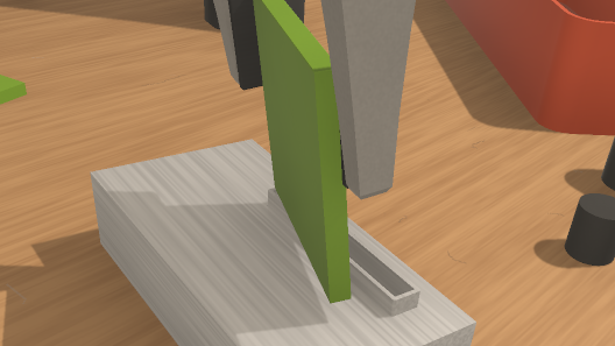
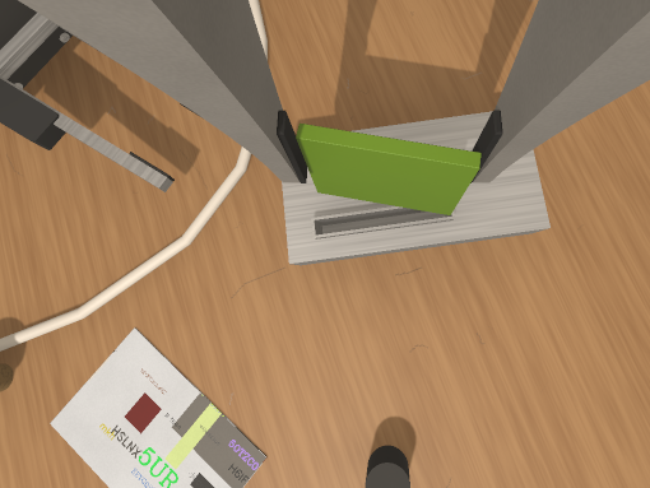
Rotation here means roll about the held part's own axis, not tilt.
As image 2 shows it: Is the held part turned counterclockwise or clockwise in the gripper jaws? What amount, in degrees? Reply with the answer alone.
clockwise, 10°
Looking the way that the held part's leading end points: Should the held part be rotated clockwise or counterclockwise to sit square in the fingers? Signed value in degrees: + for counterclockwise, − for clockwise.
+10
